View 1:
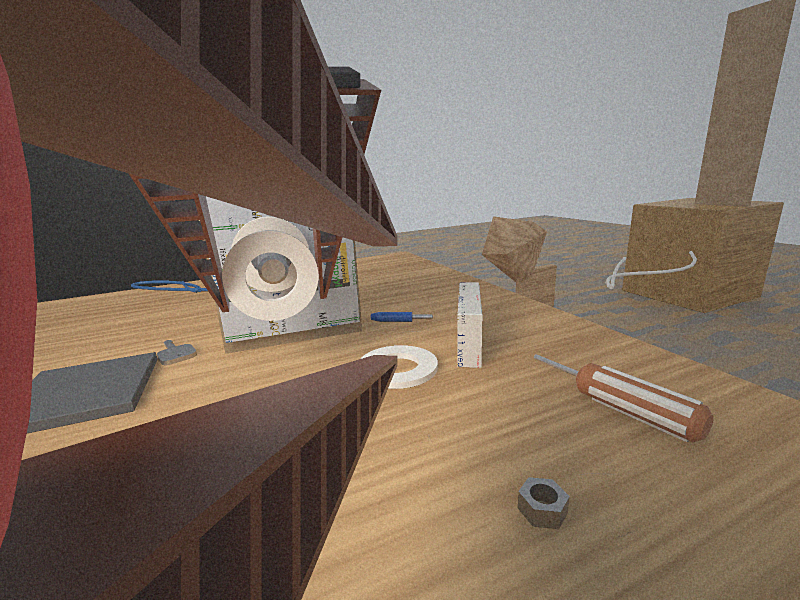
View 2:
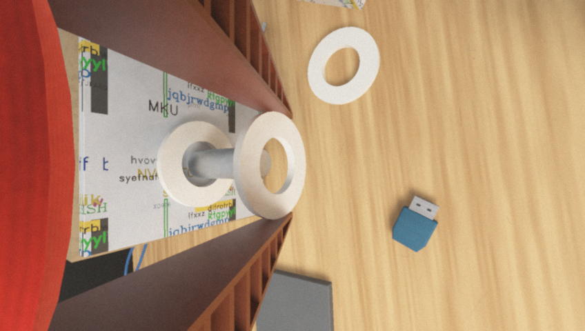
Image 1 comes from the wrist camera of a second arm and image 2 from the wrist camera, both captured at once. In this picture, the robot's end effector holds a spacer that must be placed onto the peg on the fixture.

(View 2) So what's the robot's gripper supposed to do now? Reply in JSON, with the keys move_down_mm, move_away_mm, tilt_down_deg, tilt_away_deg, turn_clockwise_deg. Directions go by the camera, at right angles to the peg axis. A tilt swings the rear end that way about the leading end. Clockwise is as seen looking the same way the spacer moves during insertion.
{"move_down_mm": -1.4, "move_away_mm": -1.9, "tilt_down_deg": -1, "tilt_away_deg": 0, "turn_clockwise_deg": 0}
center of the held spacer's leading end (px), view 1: [271, 275]
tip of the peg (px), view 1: [273, 270]
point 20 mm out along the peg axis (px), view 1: [274, 278]
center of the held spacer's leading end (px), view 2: [271, 165]
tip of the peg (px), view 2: [263, 162]
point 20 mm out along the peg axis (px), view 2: [295, 162]
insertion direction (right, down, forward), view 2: [-0.83, 0.01, 0.55]
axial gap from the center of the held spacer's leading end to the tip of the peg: 4.3 mm
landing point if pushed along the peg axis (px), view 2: [265, 165]
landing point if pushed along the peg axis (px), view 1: [271, 273]
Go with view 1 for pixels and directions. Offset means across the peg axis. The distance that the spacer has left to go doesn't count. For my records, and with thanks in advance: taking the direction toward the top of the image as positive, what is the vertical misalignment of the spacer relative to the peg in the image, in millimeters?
-1.9 mm
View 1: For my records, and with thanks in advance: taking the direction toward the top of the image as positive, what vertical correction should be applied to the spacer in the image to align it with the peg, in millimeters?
+1.9 mm
